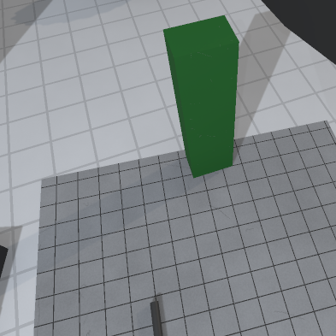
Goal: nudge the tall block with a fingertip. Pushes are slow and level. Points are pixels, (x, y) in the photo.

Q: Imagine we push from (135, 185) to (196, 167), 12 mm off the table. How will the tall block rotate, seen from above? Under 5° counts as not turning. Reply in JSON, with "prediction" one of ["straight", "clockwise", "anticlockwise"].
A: {"prediction": "anticlockwise"}
